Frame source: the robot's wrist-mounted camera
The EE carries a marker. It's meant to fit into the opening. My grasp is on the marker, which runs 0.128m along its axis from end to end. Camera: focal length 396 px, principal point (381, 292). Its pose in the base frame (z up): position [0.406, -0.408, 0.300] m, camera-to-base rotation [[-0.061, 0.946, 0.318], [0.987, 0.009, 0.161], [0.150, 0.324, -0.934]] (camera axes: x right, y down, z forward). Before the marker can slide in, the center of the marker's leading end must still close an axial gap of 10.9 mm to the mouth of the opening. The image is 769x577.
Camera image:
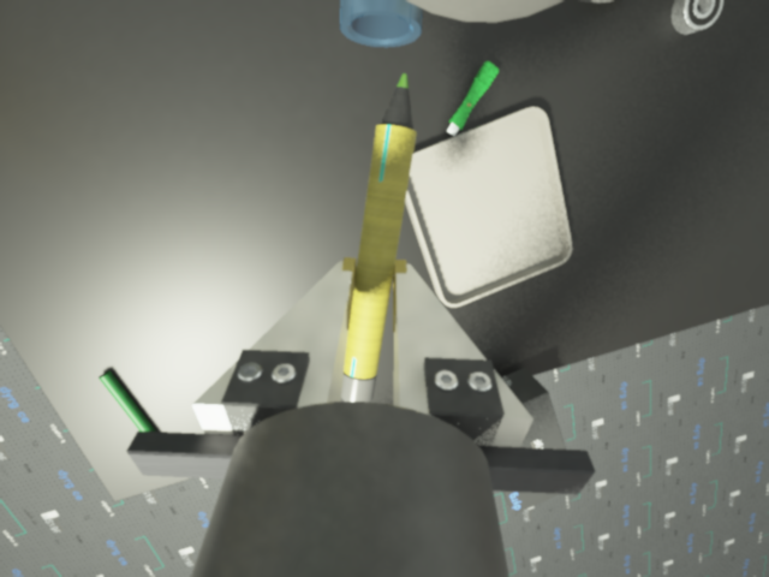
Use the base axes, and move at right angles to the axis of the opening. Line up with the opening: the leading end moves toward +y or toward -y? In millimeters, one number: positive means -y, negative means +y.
10
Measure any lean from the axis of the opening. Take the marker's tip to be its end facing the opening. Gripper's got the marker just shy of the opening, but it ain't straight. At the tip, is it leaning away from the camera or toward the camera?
Toward
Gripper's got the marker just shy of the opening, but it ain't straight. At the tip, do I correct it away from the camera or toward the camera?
Away
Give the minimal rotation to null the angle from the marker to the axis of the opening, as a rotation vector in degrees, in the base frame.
[-1, -4, 6]
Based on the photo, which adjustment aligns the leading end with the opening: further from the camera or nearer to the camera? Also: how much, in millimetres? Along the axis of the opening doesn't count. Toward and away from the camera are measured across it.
6 mm nearer
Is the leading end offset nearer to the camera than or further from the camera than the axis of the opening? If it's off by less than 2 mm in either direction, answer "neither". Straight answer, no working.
Further
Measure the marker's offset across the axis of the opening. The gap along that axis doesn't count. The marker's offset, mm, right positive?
9 mm
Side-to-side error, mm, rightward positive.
9 mm
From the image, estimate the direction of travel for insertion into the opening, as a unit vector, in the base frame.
[-0.99, 0.00, -0.12]
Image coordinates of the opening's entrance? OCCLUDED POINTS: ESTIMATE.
(380, 30)
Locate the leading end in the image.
(404, 74)
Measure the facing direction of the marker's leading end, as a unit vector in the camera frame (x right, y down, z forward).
[0.15, -0.96, -0.25]
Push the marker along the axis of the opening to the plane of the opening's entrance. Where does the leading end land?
(406, 40)
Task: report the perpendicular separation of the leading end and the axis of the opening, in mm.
11
